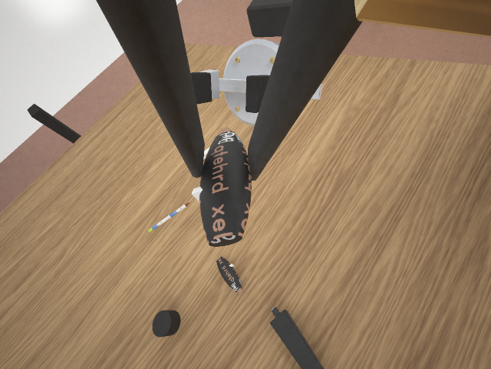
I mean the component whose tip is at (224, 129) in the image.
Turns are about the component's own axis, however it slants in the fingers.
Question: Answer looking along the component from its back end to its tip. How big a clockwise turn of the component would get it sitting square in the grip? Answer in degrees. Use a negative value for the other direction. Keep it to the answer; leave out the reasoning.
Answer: 27
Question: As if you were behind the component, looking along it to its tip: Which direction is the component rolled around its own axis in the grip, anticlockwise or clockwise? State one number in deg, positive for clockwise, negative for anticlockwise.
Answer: -27
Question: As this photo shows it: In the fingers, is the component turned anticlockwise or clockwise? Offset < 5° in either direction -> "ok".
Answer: anticlockwise
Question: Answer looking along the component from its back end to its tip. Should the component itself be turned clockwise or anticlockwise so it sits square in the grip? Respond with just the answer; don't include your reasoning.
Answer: clockwise
